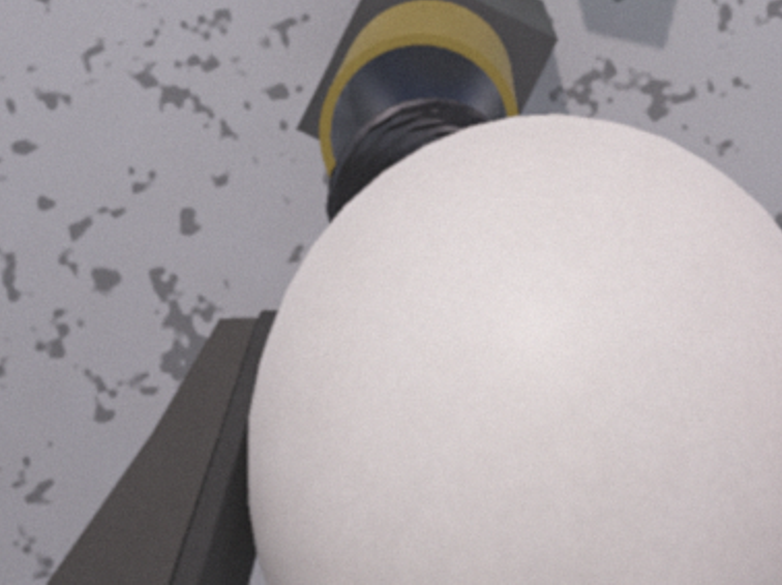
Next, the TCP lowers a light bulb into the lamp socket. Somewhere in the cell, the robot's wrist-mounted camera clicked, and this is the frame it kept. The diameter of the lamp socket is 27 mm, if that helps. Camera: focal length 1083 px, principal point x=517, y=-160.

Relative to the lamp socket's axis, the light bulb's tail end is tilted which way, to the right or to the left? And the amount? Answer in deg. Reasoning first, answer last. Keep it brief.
Leading end at x=423, y=189
50 mm back along its center line: x=533, y=384
If it were straight, that would be at x=399, y=392
The difference has a component of 133.0 px to the right
At about 11.56 px/mm, that's 133.0 / 11.56 = 11.5 mm
Its tail end leans asin(11.5 / 50) = 13° that way, so its leading end points to the left
Answer: right, 13°
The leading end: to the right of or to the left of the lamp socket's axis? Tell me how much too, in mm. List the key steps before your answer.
Leading end at x=423, y=189, lamp socket at x=419, y=132
Gap along the axis ≈ 21.5 mm
Pushed straight in, it lands at x=429, y=140
Its miss has a component of 11.0 px to the right
Scale that way ≈ 6.61 px/mm
Offset = 11.0 / 6.61 = 1.7 mm
Answer: right, 1.7 mm
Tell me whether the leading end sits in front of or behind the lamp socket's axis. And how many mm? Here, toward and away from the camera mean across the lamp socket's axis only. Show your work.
Leading end at x=423, y=189, lamp socket at x=419, y=132
Gap along the axis ≈ 21.5 mm
Pushed straight in, it lands at x=429, y=140
Its miss has a component of 6.5 px away from the viewer
Scale that way ≈ 6.56 px/mm
Offset = 6.5 / 6.56 = 1.0 mm
Answer: behind, 1.0 mm
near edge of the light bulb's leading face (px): x=435, y=101
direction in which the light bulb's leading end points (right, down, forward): [-0.27, -0.03, 0.96]
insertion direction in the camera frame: [-0.04, -0.02, 1.00]
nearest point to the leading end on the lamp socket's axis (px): x=412, y=181
